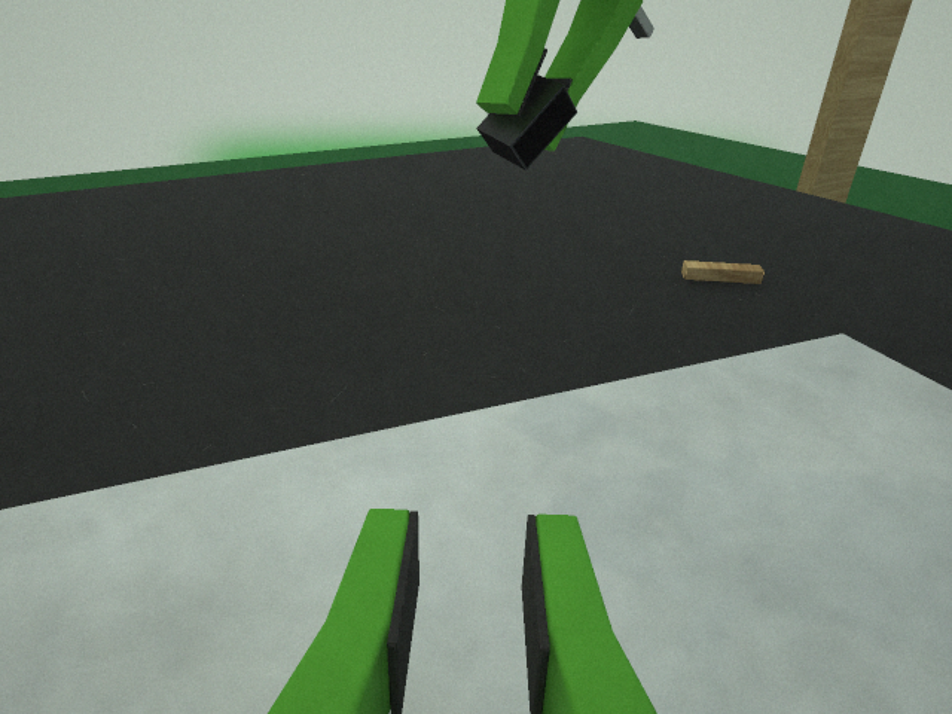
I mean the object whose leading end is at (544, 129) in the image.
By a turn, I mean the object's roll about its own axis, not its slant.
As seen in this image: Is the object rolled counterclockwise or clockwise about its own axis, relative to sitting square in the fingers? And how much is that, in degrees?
Clockwise, 12°
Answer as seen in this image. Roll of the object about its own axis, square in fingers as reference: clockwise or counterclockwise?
Clockwise
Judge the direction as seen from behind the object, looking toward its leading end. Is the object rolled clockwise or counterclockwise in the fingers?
Counterclockwise
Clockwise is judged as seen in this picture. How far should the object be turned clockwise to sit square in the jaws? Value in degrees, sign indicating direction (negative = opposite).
-12
